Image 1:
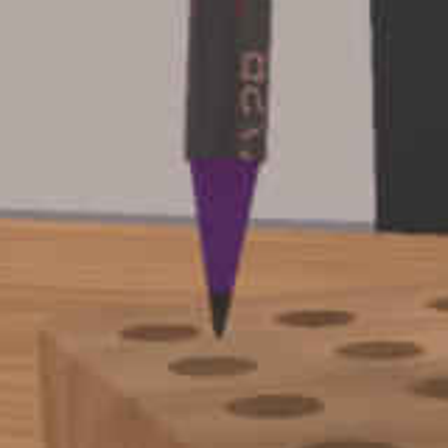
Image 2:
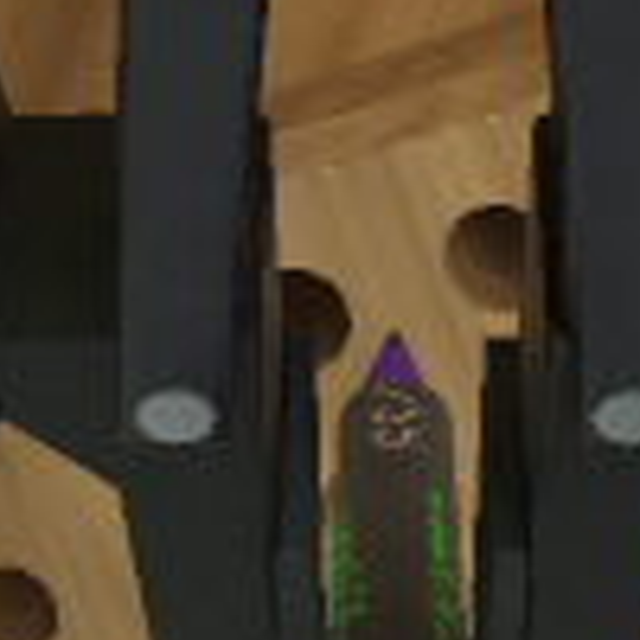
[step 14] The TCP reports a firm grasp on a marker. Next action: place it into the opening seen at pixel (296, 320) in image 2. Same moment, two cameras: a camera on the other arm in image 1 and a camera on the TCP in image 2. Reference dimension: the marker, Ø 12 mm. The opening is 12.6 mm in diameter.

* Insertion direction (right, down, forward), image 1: [0.05, 0.99, 0.12]
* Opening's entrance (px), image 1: [212, 366]
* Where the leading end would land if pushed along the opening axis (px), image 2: [397, 330]
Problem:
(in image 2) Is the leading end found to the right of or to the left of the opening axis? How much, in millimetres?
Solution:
12 mm right
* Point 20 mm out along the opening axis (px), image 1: [207, 223]
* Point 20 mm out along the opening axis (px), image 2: [252, 381]
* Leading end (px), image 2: [394, 335]
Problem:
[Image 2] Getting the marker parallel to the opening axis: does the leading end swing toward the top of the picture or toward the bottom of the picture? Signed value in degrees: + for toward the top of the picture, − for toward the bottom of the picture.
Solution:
-4
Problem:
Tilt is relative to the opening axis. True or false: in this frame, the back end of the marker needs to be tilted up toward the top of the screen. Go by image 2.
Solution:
True
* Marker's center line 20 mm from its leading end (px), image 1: [223, 197]
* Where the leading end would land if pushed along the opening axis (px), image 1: [219, 348]
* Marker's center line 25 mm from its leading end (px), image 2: [395, 431]
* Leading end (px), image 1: [218, 336]
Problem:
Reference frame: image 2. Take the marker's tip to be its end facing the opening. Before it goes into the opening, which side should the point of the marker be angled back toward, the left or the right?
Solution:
It should be angled back toward the right.
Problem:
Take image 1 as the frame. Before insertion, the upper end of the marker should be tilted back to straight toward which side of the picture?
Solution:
Left
